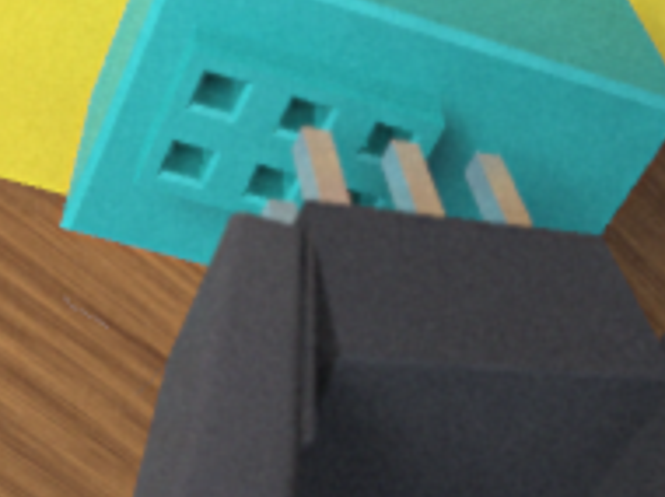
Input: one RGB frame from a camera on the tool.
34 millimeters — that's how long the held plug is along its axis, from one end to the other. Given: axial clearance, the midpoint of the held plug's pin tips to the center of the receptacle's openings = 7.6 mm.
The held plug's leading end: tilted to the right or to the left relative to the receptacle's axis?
Left
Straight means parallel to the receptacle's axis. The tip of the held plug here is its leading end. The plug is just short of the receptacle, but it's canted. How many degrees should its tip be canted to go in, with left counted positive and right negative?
-8.0°
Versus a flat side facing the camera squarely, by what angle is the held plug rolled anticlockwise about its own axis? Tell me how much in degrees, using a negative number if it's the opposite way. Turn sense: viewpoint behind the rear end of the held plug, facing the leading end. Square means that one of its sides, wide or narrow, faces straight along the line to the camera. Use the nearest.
-35.5
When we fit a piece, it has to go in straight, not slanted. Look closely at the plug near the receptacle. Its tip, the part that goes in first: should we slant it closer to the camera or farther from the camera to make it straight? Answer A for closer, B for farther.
B
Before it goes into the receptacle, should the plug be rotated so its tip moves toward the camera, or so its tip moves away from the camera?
It should be rotated so its tip moves away from the camera.
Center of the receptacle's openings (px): (288, 155)
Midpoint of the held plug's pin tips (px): (381, 187)
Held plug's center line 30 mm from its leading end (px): (454, 415)
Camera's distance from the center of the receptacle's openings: 14.4 cm
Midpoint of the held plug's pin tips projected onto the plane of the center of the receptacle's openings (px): (374, 146)
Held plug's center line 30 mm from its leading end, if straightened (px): (413, 407)
